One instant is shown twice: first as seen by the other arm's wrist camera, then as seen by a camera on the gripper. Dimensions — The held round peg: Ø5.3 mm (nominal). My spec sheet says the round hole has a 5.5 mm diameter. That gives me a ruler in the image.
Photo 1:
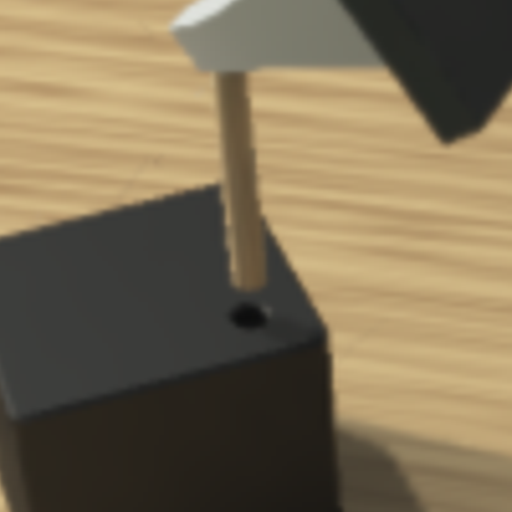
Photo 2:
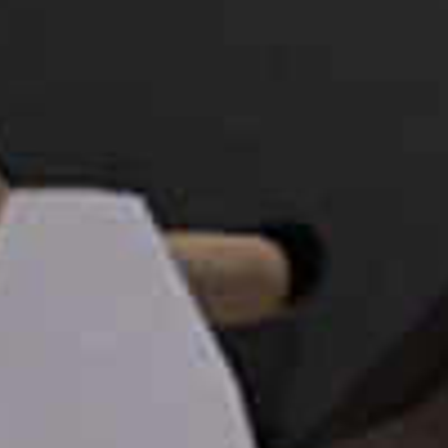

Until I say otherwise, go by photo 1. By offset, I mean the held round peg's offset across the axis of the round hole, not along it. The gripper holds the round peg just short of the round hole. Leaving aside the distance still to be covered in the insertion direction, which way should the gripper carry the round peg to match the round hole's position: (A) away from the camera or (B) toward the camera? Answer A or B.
A
